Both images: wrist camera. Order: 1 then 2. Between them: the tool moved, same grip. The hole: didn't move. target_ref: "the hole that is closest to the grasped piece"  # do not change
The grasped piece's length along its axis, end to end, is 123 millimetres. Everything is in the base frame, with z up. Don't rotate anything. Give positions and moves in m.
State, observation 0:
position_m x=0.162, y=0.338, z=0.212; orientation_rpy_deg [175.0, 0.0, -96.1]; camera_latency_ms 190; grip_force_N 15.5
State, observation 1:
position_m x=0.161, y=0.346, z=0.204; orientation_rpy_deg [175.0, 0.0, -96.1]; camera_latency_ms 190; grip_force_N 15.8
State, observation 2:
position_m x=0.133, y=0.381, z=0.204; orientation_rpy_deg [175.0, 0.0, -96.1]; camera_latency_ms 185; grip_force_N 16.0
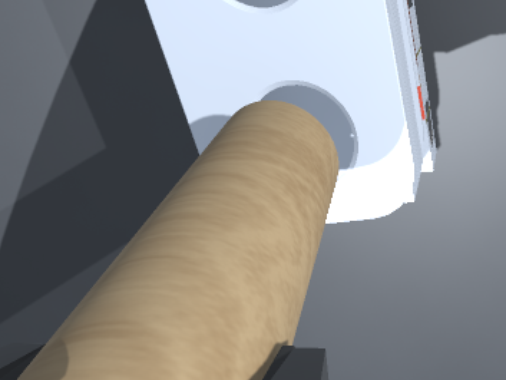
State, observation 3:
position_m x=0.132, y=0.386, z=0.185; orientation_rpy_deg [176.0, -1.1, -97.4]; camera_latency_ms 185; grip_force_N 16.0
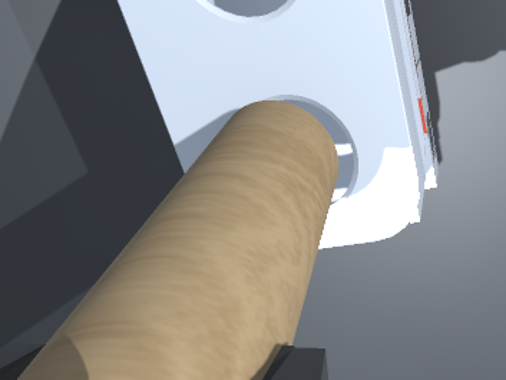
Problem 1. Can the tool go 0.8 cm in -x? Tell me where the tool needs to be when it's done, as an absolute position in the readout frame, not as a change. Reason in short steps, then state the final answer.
Now at x=0.132, y=0.386, z=0.185
Move by x=-0.008, y=0.000, z=0.000
x: 0.132 - 0.008 = 0.124
y: 0.386 + 0.000 = 0.386
z: 0.185 + 0.000 = 0.185
=> x=0.124, y=0.386, z=0.185
